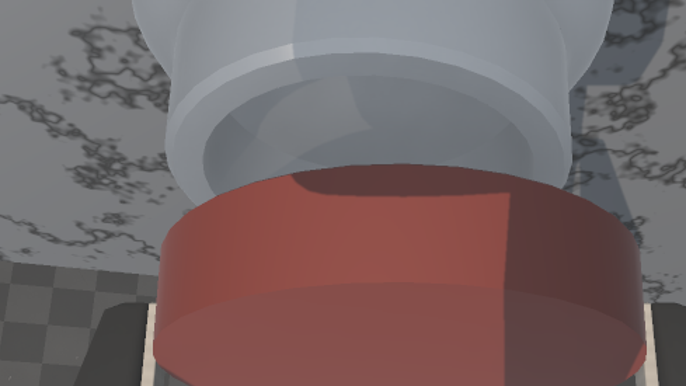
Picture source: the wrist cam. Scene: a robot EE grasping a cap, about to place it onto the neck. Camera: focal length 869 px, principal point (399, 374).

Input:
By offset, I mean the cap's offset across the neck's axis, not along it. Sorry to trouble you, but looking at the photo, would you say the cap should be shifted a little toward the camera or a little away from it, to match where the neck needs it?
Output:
toward

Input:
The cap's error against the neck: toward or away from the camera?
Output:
Away

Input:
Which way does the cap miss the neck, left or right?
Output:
right

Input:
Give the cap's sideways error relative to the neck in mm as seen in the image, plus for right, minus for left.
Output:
+3.9 mm

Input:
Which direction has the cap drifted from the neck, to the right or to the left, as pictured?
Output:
It has drifted to the right.

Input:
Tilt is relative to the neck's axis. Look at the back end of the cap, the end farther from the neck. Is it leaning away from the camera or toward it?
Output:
Away
